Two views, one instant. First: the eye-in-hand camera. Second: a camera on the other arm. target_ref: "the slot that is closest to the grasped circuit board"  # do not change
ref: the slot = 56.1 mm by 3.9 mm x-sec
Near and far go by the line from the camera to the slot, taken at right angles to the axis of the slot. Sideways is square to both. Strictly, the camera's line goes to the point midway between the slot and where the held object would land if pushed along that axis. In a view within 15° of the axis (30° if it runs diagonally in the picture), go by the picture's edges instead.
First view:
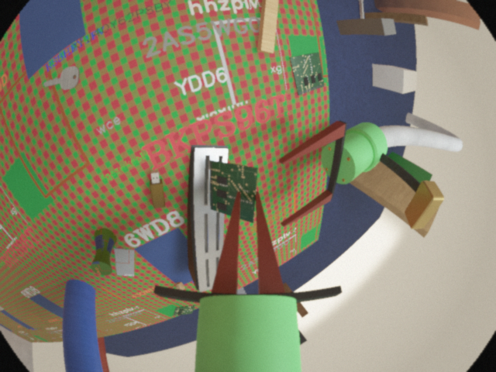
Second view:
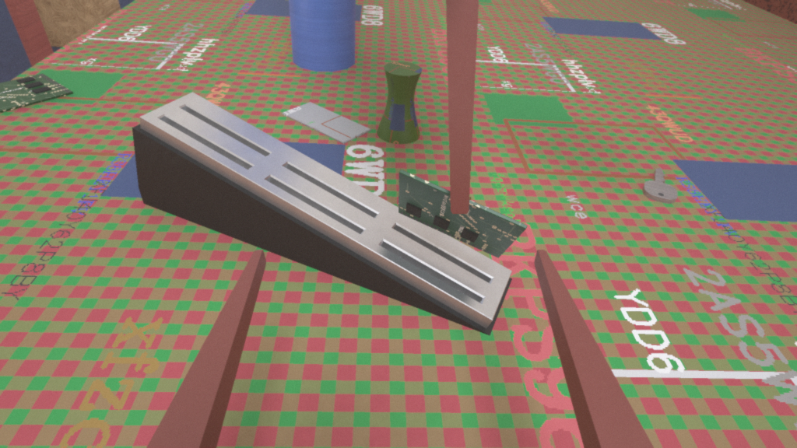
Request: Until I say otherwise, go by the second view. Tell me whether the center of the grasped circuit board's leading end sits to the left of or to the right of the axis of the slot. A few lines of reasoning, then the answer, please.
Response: Leading end at [448, 233], slot at [442, 252]
Gap along the axis ≈ 12.7 mm
Pushed straight in, it lands at [439, 250]
Its miss has a component of 3.4 px to the left
Scale that way ≈ 1.97 px/mm
Offset = 3.4 / 1.97 = 1.7 mm
Answer: Left
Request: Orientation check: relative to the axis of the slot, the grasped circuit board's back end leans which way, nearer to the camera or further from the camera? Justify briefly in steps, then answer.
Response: If it were straight, the grasped circuit board would be seen about 50° from end-on
It's seen about 16° from end-on
Its back end leans 50 - 16 = 34° nearer to the camera, so its leading end points further from the camera
Answer: Nearer
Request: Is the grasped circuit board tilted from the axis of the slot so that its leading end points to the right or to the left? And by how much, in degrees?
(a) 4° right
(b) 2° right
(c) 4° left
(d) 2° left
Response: b
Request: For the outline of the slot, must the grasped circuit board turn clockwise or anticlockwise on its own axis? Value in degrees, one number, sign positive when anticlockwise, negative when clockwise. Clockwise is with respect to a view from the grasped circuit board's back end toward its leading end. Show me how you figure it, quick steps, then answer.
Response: Across its leading end, its midline runs from [400, 212] to [497, 256]
Matched to the slot, that would run from [402, 208] to [495, 260]
So it's rolled about 5° anticlockwise
Answer: -5
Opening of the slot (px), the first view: [206, 181]
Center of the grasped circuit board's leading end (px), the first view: [210, 185]
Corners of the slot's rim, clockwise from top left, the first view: [205, 155], [209, 155], [207, 205], [204, 205]
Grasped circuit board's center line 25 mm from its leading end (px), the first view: [230, 190]
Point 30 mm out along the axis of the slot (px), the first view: [215, 188]
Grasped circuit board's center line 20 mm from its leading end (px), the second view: [453, 222]
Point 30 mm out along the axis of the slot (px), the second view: [464, 210]
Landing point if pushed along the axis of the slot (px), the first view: [206, 182]
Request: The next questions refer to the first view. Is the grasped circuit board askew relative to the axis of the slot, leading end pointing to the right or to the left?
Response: Left
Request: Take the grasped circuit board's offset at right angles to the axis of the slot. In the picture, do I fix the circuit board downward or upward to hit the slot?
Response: Fix it upward in the picture.
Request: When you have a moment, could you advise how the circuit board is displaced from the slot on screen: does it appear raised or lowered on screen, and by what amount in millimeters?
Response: Lowered, 1.7 mm
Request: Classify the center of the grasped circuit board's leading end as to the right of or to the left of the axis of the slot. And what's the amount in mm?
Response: 0.3 mm left
